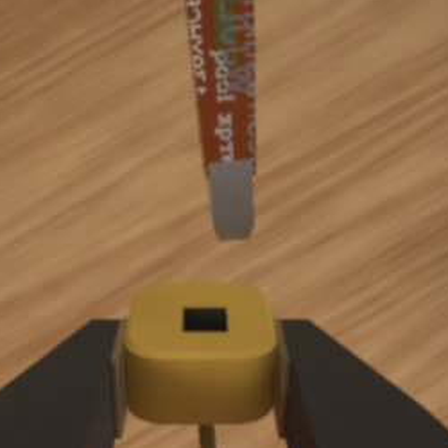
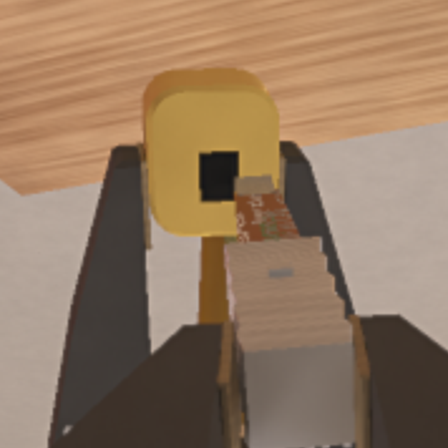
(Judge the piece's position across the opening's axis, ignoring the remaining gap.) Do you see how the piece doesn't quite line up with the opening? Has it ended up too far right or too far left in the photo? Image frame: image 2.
It's ended up too far right.

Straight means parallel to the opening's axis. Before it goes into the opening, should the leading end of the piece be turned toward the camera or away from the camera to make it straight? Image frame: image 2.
toward

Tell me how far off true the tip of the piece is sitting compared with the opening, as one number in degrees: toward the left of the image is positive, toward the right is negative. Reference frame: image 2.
-3°

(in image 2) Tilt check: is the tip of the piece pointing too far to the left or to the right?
right

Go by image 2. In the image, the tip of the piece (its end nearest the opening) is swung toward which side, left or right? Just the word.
right
